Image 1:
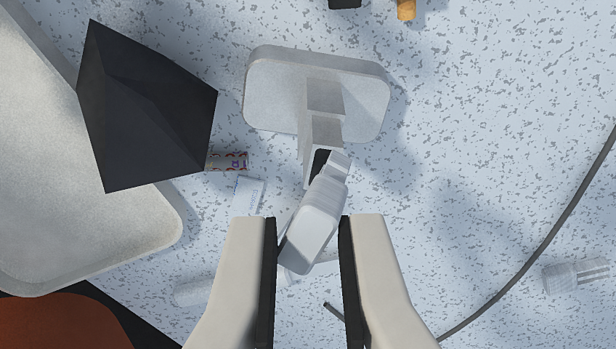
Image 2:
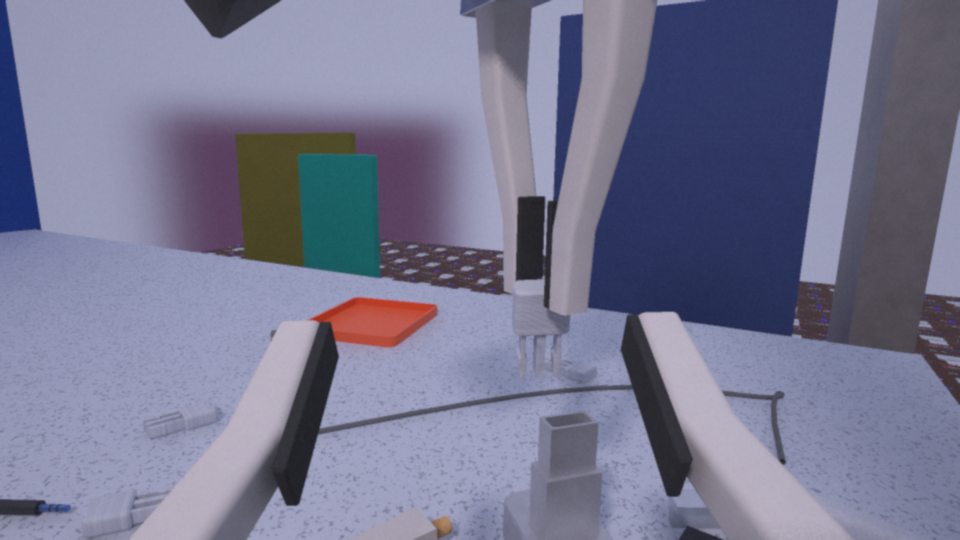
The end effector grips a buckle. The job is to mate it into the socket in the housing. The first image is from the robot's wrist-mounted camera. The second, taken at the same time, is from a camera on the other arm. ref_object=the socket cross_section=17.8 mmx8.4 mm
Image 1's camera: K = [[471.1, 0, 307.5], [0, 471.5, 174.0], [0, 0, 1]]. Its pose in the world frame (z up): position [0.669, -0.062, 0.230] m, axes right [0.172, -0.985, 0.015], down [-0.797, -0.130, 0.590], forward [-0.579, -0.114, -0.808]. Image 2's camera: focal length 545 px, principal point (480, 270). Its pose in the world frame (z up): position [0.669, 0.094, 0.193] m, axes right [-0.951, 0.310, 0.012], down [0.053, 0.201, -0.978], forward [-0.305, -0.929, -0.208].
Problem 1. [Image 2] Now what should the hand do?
Tilt the buckle's back end 16.0° further from the camera, pivoting on its leading end. Twist it 14.4° anticlockwise, as seen from its back end. Shift the buckle 12.7 mm to the right and 7.4 mm further from the camera. Then slide it straight in.
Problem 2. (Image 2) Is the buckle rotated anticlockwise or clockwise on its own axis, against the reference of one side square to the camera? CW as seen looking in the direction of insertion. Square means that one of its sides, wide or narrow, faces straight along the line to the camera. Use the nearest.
anticlockwise
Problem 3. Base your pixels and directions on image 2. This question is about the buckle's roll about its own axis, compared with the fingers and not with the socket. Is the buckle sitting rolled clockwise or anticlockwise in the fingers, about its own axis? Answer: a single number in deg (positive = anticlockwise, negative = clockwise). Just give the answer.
-26.4
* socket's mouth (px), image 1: (322, 169)
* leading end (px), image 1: (331, 172)
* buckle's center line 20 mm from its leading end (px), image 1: (319, 205)
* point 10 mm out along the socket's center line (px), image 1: (324, 185)
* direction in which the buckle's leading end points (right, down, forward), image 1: [0.22, -0.45, 0.87]
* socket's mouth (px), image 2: (568, 419)
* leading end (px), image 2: (538, 372)
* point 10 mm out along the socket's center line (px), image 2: (569, 396)
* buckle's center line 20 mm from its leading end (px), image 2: (540, 329)
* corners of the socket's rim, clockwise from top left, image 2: (544, 418), (583, 412), (593, 421), (553, 427)
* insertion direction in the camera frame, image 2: [-0.01, 0.98, 0.21]
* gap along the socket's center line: 22.3 mm
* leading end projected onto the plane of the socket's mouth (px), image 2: (536, 425)
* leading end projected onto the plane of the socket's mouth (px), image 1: (328, 135)
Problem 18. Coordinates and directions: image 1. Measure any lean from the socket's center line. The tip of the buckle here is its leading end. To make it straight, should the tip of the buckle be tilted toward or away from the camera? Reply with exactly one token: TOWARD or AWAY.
TOWARD
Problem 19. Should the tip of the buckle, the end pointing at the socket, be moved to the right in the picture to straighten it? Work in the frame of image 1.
No
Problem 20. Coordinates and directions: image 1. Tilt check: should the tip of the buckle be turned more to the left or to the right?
left
